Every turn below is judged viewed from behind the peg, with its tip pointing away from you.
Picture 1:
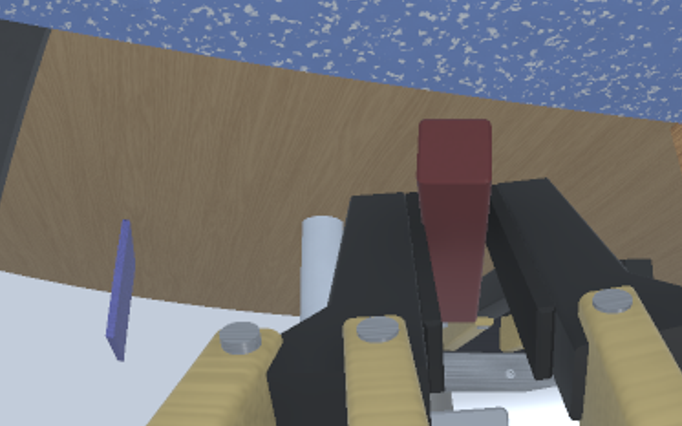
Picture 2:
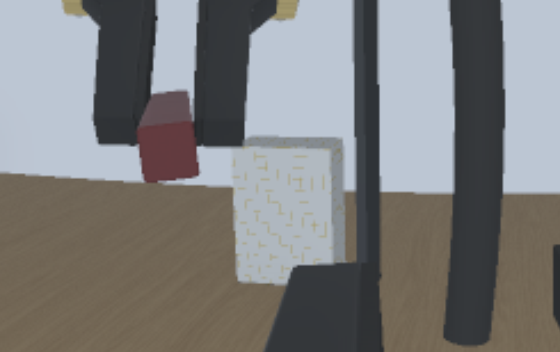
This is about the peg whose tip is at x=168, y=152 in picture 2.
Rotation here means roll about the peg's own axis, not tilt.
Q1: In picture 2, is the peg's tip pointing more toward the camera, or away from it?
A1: Toward
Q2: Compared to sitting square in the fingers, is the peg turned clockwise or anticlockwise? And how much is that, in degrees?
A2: Clockwise, 8°
